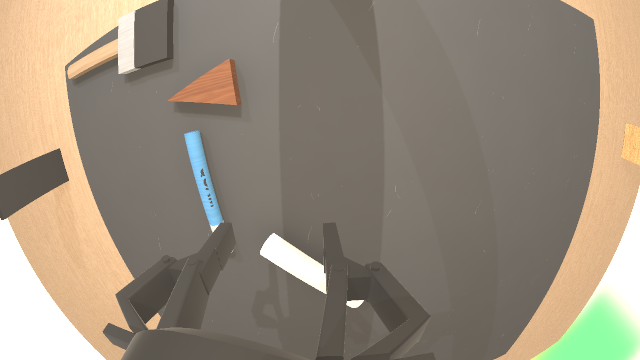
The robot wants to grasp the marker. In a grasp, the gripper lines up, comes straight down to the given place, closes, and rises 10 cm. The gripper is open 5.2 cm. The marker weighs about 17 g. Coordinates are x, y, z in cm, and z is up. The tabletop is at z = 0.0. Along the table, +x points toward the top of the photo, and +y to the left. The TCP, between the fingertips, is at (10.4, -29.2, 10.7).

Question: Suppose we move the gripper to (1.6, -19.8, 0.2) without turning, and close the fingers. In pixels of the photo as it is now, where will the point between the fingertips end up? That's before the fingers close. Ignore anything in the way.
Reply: (219, 243)

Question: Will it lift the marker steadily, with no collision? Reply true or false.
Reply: true
